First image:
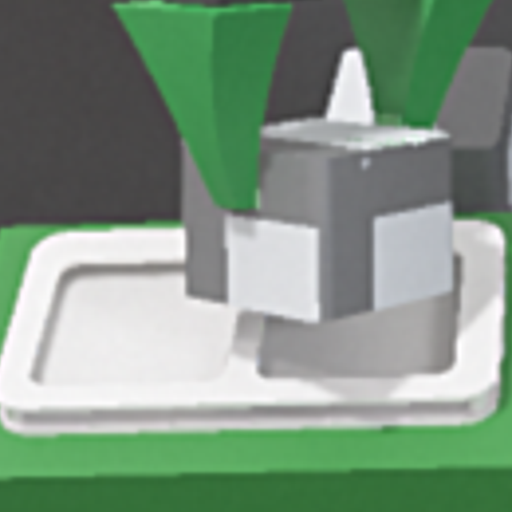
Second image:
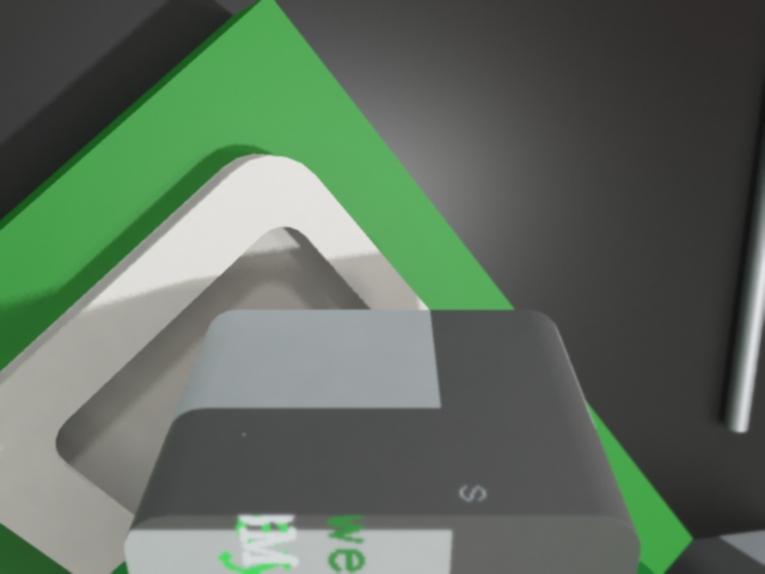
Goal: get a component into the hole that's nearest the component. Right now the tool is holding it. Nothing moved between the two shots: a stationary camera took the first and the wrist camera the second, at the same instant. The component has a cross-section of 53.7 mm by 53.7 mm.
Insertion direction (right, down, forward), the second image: [-0.39, -0.19, 0.90]
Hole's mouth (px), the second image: (274, 427)
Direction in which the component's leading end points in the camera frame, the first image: [0.01, 0.99, 0.13]
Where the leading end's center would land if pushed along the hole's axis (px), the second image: (348, 415)

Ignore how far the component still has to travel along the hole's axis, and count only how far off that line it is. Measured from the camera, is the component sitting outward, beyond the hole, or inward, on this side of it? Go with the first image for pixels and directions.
Inward
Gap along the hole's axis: 16.3 mm
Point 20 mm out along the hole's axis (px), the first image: (354, 255)
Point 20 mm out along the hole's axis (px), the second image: (308, 474)

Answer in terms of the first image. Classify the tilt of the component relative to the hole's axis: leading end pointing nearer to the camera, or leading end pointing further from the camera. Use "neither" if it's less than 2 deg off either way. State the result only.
Nearer

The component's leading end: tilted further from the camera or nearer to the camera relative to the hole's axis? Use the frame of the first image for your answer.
Nearer
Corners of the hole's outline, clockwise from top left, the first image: (274, 254), (464, 248), (455, 375), (252, 380)
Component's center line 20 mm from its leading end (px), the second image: (382, 541)
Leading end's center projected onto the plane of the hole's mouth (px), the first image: (325, 338)

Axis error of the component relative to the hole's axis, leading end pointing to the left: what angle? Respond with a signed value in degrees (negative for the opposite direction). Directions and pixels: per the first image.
6.3

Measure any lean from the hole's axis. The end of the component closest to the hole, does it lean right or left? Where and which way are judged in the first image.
It leans left.
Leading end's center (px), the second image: (382, 449)
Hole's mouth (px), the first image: (361, 312)
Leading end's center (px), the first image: (319, 292)

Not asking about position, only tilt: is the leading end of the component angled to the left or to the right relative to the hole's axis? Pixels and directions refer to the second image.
Right

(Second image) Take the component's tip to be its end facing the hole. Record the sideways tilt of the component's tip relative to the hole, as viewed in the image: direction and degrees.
Right, 21.9°
